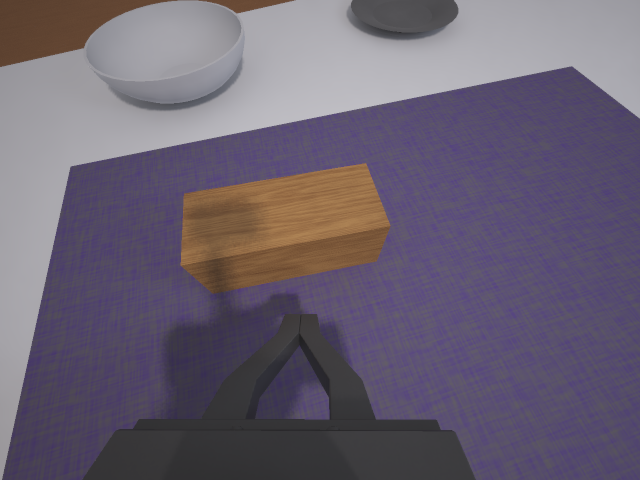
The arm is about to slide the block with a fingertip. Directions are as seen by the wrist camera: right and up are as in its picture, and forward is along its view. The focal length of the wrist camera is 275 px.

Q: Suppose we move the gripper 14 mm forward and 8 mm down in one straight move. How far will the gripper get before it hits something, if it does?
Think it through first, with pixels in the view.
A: Path of the gripper's tip: (301, 320) to (303, 326)
Height above the table: 45 mm to 28 mm
Nothing is in the way.
Answer: All the way
